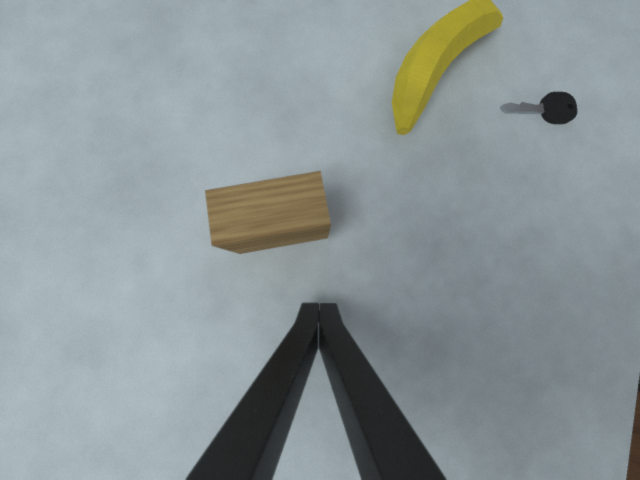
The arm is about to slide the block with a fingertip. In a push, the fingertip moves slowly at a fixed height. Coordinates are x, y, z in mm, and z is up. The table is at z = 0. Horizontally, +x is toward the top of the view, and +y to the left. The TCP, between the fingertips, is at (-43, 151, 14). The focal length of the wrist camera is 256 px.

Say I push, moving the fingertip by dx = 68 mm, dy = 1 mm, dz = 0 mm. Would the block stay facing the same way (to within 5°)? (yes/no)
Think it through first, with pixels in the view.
The push goes from (319, 315) to (317, 197).
In the view, it goes mostly up.
The center of mass is at (275, 217).
The push's line passes right of the center of mass.
Pushing up, right of the center of mass, turns it counterclockwise.
Answer: no
